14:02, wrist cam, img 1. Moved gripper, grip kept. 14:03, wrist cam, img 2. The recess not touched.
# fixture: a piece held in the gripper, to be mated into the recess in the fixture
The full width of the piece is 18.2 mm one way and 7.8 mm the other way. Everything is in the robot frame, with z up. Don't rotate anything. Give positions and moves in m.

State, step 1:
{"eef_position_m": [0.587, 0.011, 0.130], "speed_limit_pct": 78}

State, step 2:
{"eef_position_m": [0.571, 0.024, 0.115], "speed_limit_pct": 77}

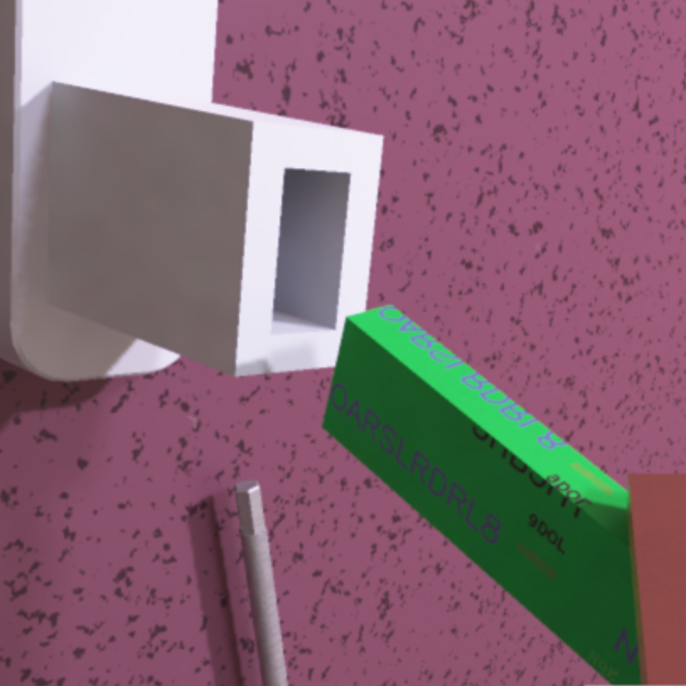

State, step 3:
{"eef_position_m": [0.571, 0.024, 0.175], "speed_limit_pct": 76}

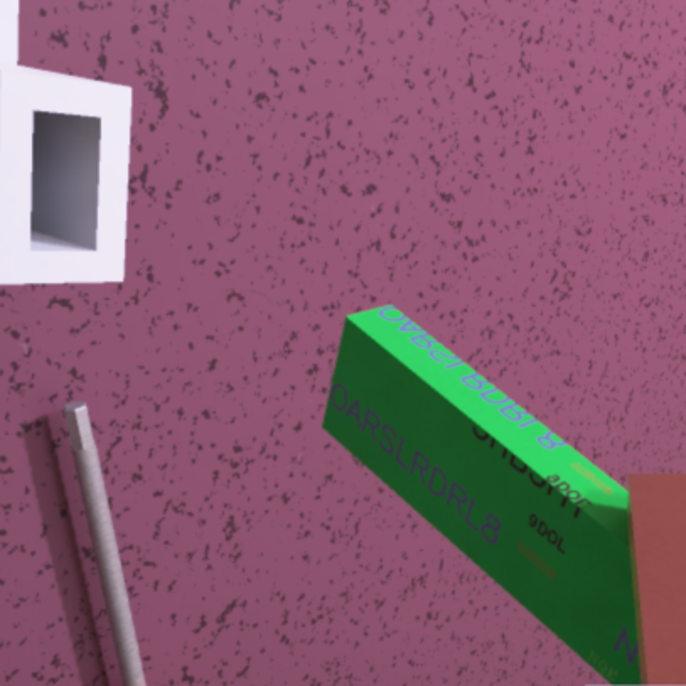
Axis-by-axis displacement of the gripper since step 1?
[-0.016, 0.013, 0.045]

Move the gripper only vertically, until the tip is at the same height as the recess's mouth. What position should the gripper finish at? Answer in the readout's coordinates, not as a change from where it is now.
[0.571, 0.024, 0.107]

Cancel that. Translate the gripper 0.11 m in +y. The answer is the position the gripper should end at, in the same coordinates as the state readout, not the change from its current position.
[0.571, 0.134, 0.175]
